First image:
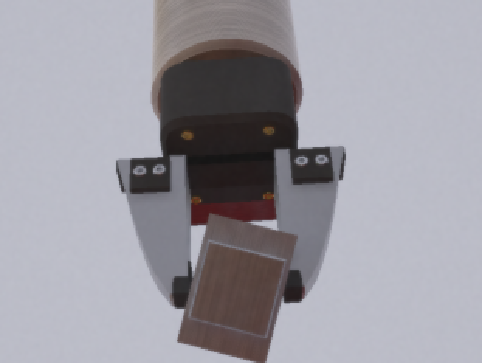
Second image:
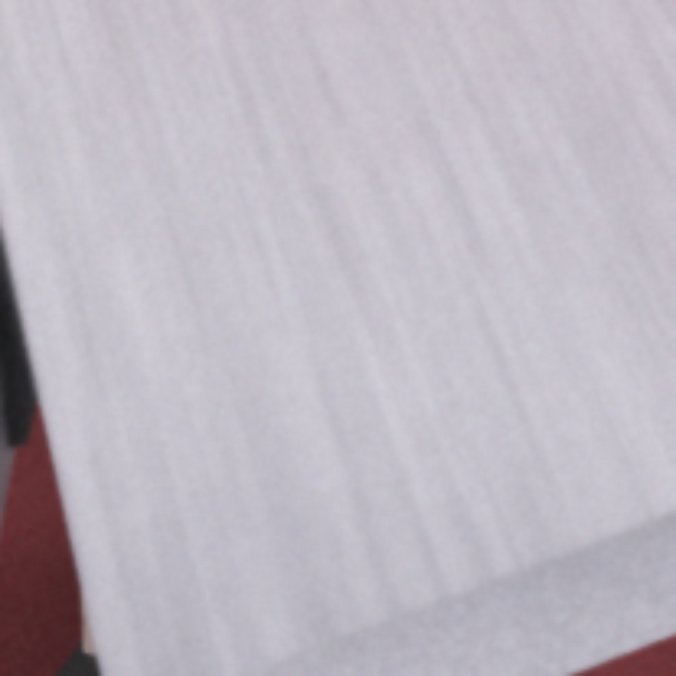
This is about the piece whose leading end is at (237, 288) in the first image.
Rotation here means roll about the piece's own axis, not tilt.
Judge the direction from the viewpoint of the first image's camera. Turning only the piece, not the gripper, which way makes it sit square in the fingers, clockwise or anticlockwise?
Anticlockwise
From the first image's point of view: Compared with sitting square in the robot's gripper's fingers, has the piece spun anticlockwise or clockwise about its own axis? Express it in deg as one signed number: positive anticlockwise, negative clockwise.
-18
